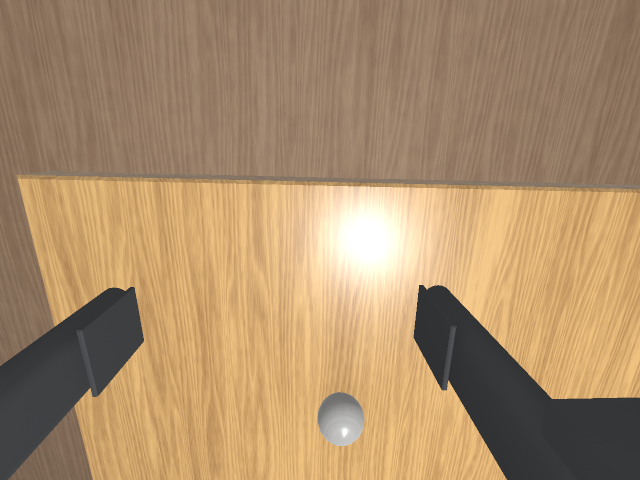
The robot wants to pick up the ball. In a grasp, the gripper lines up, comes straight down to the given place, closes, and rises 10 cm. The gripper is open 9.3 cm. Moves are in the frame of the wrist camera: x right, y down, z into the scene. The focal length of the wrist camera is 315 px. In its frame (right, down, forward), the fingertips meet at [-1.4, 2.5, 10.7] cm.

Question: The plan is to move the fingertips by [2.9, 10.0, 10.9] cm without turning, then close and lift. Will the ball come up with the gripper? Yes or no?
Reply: Yes
